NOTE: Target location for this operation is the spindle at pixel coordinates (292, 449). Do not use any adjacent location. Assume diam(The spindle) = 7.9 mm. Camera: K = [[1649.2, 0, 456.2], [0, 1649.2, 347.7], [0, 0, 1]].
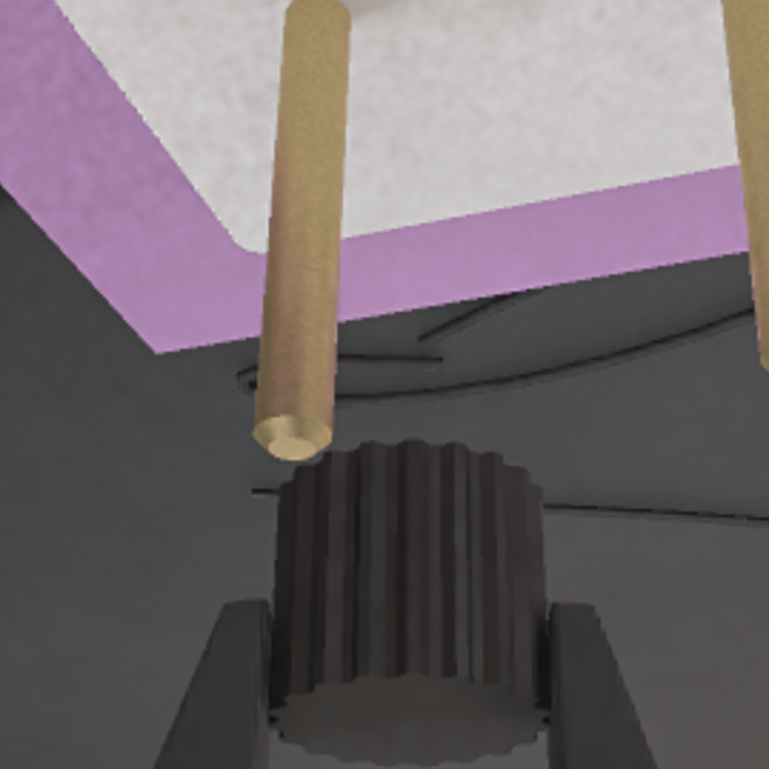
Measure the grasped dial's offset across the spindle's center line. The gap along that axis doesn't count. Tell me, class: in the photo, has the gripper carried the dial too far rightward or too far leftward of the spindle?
It has carried it too far rightward.
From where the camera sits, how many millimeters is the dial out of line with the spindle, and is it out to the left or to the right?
10.9 mm, to the right
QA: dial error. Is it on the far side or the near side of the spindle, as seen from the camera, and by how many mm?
Near side, 22.1 mm
